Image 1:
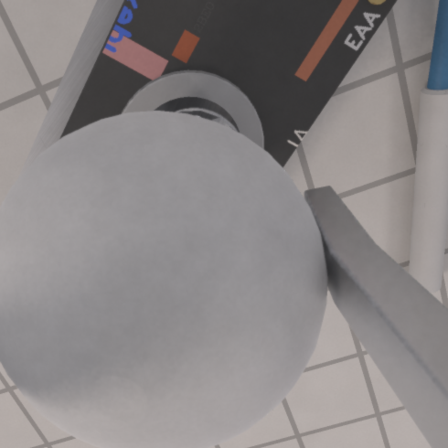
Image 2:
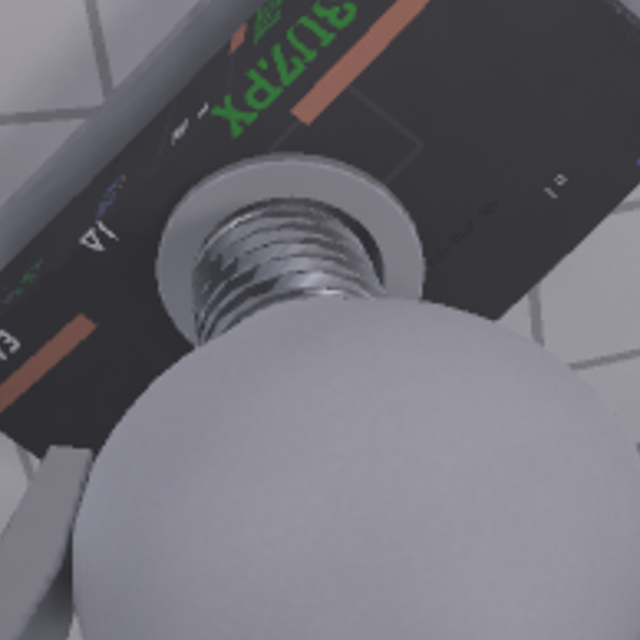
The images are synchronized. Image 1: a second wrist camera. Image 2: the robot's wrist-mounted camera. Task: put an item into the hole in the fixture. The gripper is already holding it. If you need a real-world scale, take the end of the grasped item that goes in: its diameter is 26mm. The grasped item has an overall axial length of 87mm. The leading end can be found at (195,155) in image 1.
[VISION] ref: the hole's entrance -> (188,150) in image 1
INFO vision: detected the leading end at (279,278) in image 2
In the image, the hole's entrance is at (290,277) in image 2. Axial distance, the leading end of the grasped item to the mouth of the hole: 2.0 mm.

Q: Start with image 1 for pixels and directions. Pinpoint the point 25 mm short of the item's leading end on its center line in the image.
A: (181,197)

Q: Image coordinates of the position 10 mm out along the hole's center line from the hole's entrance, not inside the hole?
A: (190,164)

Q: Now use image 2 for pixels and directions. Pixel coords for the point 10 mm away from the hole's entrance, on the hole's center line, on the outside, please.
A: (289,314)

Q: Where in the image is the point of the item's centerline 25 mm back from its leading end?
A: (309,378)

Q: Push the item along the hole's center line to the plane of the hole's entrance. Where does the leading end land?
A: (280,271)

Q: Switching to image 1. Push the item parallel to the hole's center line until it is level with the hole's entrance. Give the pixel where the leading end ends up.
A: (195,152)

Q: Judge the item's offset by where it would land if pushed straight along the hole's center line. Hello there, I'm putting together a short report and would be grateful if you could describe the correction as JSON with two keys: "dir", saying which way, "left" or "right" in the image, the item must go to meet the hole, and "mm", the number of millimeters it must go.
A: {"dir": "left", "mm": 1.5}

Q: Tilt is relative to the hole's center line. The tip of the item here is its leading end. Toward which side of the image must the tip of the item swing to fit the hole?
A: Left

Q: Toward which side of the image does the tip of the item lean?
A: Right

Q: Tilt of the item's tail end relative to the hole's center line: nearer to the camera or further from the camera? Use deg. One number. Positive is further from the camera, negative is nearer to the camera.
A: 1

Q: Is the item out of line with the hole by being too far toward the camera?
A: No

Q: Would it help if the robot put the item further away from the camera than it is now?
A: No

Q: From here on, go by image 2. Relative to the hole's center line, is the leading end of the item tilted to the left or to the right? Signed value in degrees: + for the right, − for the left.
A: -9

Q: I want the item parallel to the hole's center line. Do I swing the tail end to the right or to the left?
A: Left
